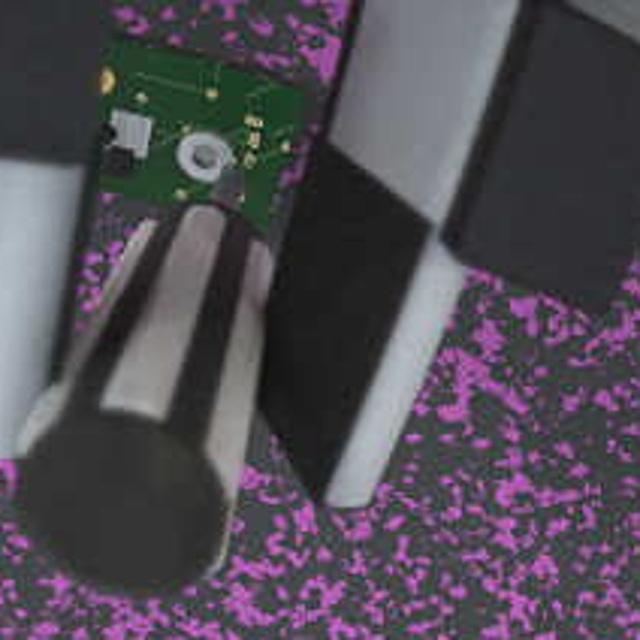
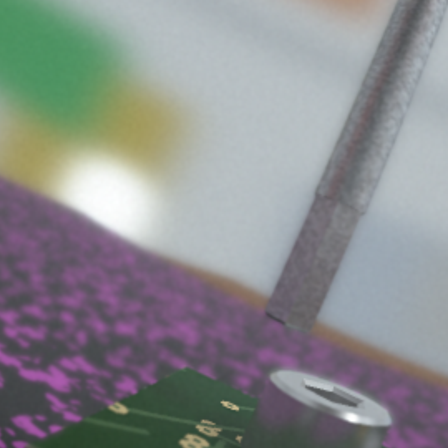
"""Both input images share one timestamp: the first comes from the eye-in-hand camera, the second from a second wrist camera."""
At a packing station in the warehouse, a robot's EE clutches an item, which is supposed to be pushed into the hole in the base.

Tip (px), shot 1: [233, 173]
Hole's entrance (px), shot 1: [205, 157]
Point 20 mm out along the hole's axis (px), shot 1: [196, 180]
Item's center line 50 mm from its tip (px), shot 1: [209, 245]
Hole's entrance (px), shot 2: [333, 393]
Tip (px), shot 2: [287, 323]
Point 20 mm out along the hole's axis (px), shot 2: [429, 152]
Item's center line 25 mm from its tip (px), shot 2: [408, 37]
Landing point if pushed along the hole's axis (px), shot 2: [268, 366]
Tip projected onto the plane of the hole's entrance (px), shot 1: [234, 169]
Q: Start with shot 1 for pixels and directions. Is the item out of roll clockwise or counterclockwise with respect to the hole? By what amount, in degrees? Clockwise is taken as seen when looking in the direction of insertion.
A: Hard to tell from this view: somewhere between 10 degrees clockwise and 22 degrees counterclockwise. A closer look or another angle would help.
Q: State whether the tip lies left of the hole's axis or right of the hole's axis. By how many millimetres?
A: Right, 5.2 mm
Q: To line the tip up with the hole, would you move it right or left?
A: Left
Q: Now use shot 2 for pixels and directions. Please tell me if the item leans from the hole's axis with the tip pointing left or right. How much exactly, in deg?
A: Left, 1 degree
